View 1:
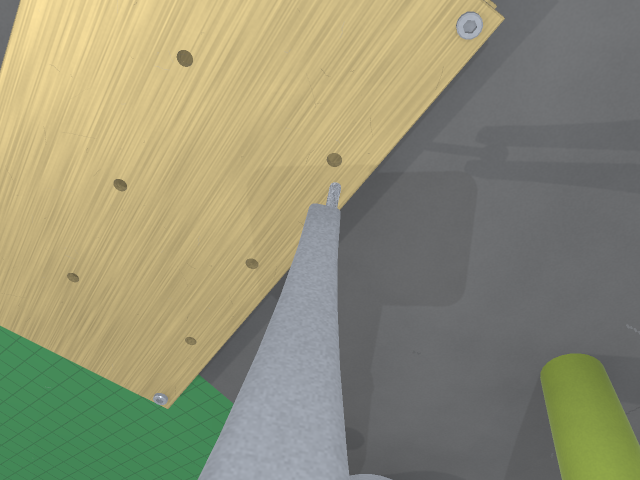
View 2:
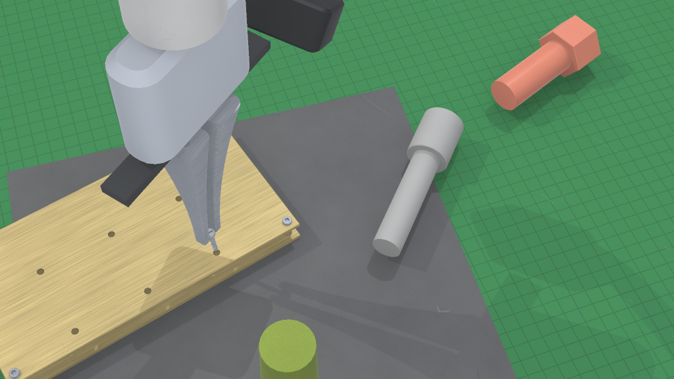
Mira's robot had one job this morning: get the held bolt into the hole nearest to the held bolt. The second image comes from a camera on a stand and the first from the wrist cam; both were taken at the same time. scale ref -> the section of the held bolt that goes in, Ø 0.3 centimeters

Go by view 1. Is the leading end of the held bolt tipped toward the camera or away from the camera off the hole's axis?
Toward
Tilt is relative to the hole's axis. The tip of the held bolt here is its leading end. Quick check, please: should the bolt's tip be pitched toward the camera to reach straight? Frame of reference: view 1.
No
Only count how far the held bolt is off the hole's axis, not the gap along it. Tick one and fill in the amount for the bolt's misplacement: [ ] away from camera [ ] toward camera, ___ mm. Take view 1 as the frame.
Away from camera, 2 mm
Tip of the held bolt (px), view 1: [335, 186]
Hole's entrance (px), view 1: [334, 160]
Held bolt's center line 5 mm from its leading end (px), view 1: [333, 198]
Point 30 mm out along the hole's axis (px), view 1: [320, 220]
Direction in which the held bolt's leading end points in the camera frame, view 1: [0.14, -0.65, 0.75]
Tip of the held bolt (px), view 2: [215, 248]
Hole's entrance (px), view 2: [216, 252]
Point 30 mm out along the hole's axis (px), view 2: [211, 225]
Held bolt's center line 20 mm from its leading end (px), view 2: [210, 233]
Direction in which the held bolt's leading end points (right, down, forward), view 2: [0.04, 0.48, 0.88]
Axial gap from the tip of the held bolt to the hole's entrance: 10 mm
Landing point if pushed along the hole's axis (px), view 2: [216, 256]
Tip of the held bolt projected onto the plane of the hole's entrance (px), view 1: [339, 169]
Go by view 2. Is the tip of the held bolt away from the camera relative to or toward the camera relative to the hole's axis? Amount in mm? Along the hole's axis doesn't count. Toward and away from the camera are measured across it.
Toward, 3 mm
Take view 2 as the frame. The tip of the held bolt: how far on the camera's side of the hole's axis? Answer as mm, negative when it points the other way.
+3
